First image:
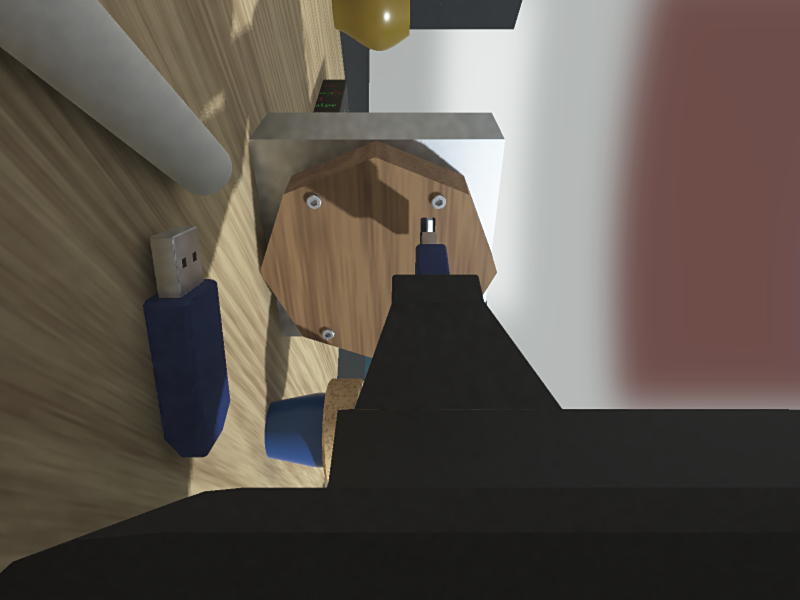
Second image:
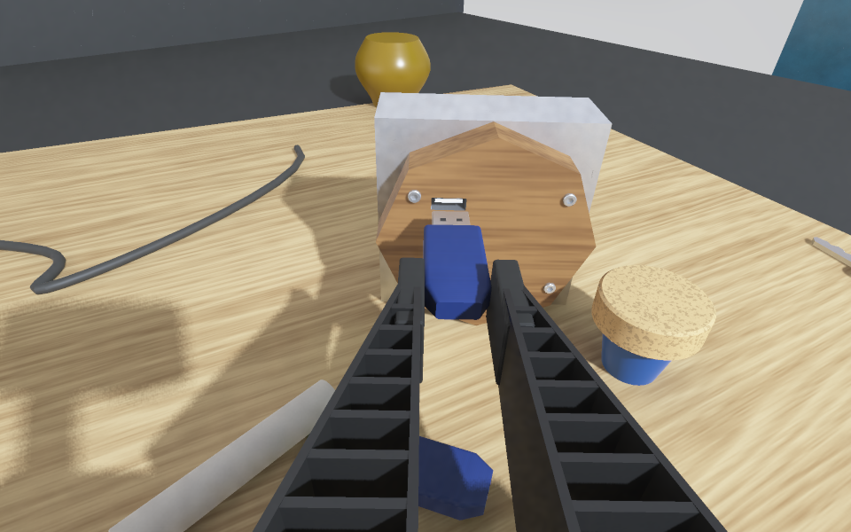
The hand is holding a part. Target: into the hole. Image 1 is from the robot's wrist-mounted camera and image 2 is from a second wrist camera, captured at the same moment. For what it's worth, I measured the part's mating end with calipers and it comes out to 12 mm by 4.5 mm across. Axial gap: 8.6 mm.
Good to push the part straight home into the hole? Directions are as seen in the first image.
Yes. It's lined up and straight, so push it straight in.
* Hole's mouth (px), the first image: (427, 234)
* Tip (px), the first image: (428, 248)
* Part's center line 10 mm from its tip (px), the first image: (429, 265)
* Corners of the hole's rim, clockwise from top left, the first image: (420, 217), (435, 217), (434, 250), (419, 250)
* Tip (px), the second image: (450, 216)
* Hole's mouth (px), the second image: (448, 204)
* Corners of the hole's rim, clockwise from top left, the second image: (431, 197), (466, 198), (465, 210), (430, 209)
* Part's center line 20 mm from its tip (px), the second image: (453, 250)
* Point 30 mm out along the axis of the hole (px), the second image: (452, 252)
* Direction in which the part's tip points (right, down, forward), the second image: [-0.01, -0.59, 0.81]
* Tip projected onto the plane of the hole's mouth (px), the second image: (449, 204)
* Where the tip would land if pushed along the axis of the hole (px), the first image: (427, 234)
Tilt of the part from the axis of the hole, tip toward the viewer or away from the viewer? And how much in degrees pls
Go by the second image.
0°
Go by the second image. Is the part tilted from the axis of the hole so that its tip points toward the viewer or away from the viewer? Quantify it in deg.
0°
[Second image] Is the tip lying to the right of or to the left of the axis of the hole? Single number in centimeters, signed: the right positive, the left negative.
0.01
